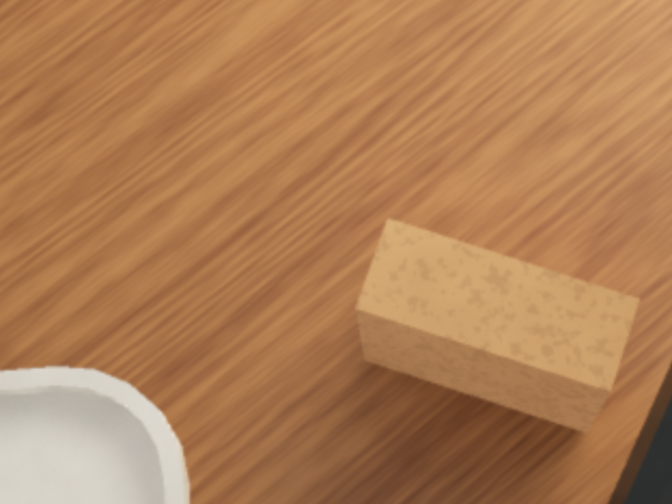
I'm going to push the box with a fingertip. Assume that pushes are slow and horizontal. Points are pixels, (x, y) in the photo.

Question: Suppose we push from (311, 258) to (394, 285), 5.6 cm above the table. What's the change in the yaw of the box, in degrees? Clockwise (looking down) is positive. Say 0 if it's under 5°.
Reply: 0
